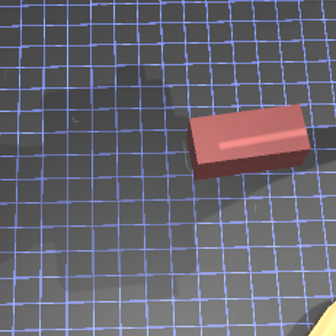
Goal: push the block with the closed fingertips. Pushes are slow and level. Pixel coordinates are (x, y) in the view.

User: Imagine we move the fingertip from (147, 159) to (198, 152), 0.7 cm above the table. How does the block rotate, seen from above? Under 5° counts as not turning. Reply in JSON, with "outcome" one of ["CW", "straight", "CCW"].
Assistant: {"outcome": "straight"}

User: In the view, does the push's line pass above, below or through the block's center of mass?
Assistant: Through it

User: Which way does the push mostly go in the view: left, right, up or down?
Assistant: right
